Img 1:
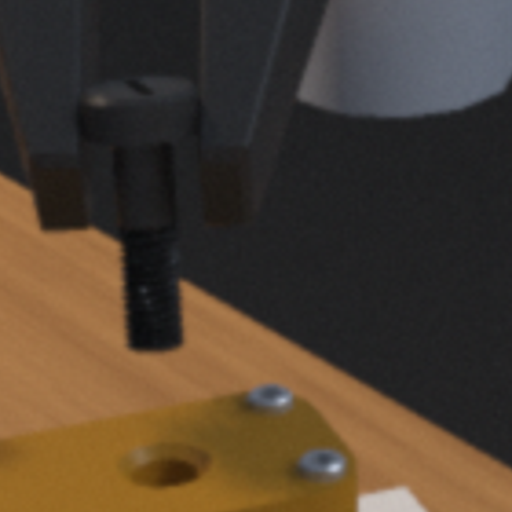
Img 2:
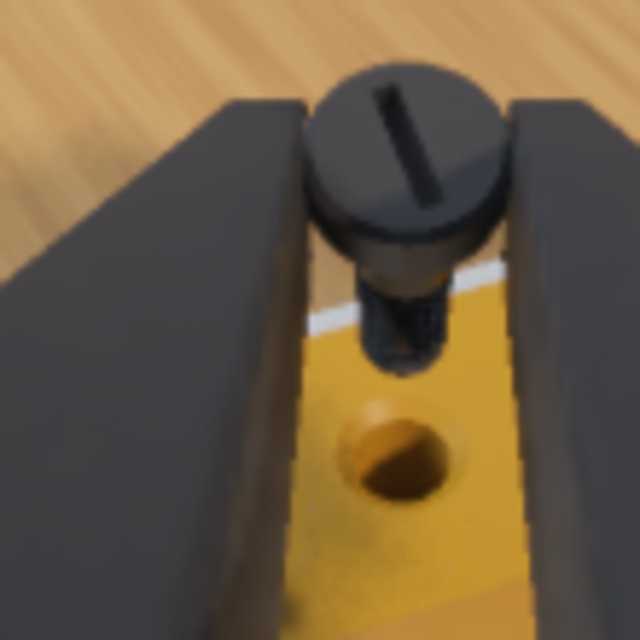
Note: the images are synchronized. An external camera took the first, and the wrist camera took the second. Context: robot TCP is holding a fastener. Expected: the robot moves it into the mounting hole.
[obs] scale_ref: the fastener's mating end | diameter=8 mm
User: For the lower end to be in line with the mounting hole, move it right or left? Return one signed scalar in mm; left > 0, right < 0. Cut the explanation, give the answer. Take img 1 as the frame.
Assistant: -0.1
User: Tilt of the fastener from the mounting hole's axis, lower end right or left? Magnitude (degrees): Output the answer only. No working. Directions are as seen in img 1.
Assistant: 0°
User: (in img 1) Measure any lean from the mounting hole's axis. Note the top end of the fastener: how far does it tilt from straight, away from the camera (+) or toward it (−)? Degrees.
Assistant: 10°
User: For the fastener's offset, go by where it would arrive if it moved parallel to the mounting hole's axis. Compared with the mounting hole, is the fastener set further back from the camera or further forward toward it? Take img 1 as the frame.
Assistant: Further forward
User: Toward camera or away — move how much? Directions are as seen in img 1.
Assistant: 1.2 mm away from the camera.
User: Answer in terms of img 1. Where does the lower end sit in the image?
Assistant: x=155, y=345
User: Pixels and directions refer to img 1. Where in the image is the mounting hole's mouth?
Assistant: x=164, y=464
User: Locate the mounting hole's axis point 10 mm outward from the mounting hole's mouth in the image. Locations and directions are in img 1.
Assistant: x=159, y=398
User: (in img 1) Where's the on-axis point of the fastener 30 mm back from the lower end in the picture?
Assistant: x=141, y=118
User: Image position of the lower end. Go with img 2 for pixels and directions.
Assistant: x=402, y=337
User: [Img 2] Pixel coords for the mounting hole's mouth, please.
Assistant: x=402, y=452
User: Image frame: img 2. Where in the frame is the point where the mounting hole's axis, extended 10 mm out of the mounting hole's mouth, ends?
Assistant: x=402, y=398
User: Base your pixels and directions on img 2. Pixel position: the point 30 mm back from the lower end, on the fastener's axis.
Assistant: x=406, y=172
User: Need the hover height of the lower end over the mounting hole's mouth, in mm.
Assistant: 18.3 mm
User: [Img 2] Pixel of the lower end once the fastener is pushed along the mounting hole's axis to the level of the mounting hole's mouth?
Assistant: x=402, y=441
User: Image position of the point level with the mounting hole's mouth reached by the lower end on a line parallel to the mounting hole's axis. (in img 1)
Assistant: x=163, y=469
